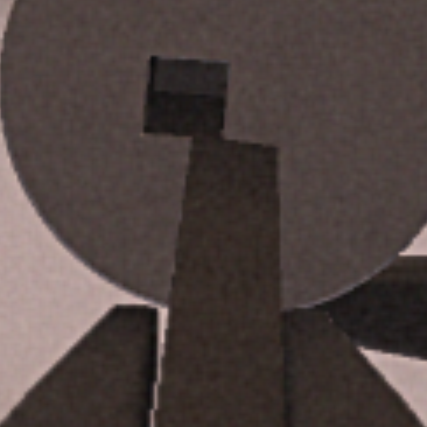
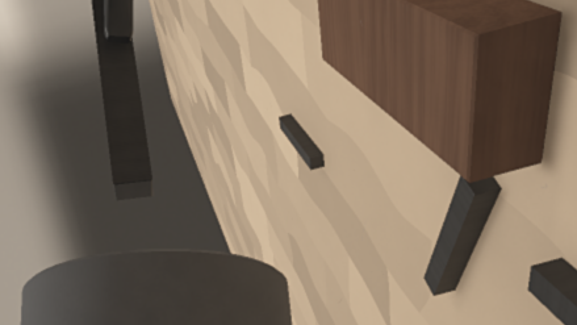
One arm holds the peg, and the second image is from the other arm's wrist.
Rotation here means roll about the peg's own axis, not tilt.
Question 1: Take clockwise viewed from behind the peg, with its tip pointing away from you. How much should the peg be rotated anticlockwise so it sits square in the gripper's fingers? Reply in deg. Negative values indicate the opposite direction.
7
